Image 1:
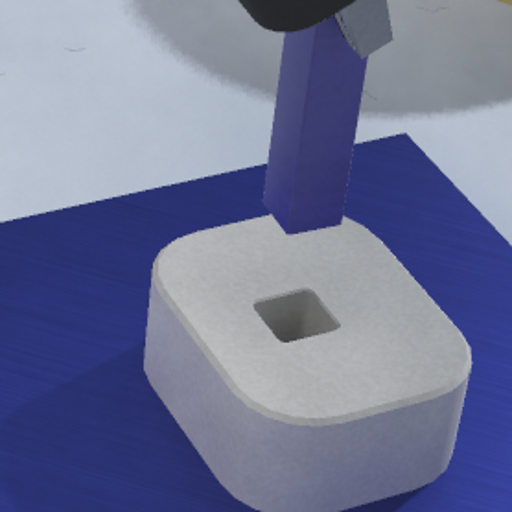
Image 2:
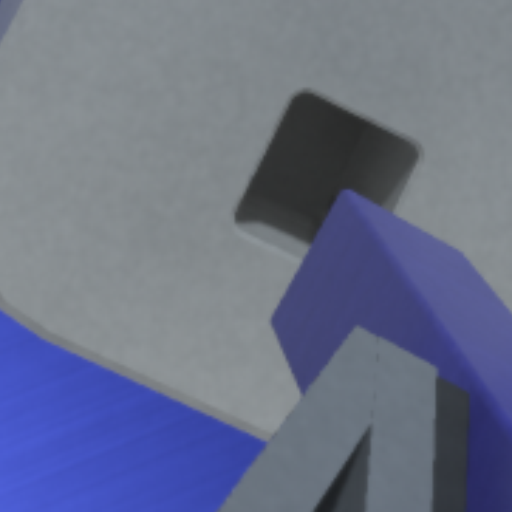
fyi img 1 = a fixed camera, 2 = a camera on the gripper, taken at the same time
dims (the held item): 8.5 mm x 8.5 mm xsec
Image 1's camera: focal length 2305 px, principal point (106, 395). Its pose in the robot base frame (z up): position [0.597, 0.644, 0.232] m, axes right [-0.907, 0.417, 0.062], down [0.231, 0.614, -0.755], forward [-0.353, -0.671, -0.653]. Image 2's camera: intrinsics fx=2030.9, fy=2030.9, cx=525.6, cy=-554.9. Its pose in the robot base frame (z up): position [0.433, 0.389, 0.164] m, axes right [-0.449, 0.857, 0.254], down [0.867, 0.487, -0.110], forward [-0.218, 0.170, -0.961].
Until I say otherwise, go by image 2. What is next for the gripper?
Roll the held item 3° anticlockwise, as seen from its rear end. Shift the held item 0.07 cm to the right and 0.13 cm toward the top of the picture. Then slide it straight in.
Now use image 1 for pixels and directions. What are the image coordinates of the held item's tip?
(301, 212)
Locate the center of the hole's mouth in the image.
(295, 314)
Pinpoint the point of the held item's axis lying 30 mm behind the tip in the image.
(328, 27)
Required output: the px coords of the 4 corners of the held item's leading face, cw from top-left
(261, 200), (316, 190), (342, 224), (287, 235)
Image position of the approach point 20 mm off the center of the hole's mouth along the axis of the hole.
(312, 202)
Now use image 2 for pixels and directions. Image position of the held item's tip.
(368, 289)
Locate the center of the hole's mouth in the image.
(328, 187)
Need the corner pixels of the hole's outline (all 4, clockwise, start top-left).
(299, 87), (424, 149), (357, 287), (229, 225)
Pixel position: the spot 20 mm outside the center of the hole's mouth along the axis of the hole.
(384, 271)
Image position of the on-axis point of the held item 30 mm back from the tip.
(492, 489)
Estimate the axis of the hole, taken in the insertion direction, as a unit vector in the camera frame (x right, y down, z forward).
[-0.25, 0.11, 0.96]
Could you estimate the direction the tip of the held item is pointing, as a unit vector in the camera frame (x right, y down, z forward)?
[-0.25, 0.11, 0.96]
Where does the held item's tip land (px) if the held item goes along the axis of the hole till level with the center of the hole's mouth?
(318, 207)
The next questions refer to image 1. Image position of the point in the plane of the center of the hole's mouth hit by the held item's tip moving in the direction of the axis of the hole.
(286, 317)
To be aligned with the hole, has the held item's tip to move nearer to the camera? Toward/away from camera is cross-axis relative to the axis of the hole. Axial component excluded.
no
